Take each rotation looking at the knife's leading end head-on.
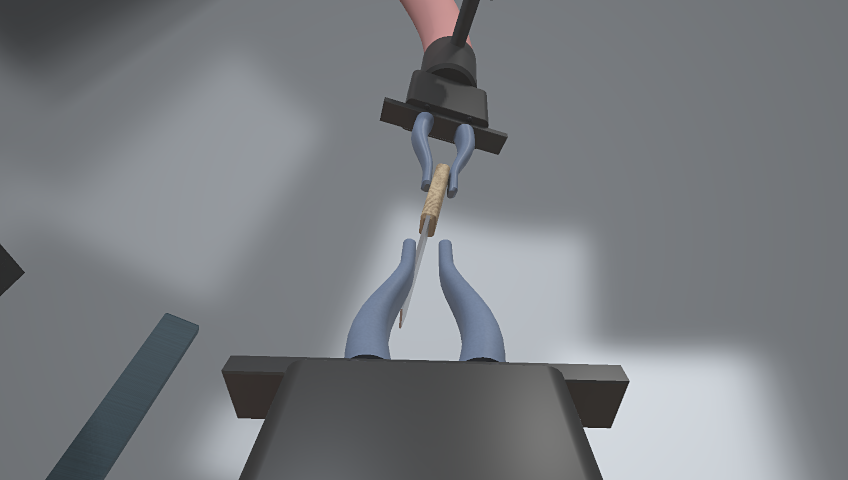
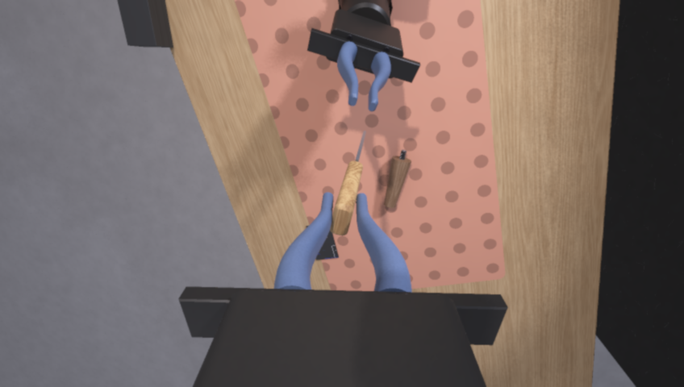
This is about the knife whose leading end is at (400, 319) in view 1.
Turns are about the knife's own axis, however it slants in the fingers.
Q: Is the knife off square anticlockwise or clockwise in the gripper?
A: anticlockwise
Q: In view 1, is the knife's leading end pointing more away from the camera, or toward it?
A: toward
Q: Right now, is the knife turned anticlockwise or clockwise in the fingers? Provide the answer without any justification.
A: anticlockwise
